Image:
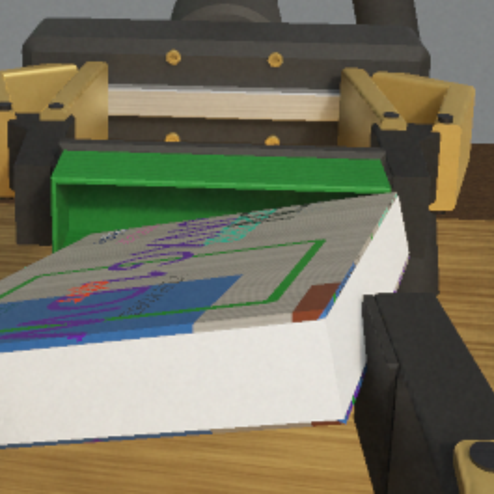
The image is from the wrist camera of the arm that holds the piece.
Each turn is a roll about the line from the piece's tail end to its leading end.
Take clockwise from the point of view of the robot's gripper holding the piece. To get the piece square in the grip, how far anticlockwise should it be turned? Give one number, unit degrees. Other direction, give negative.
-11
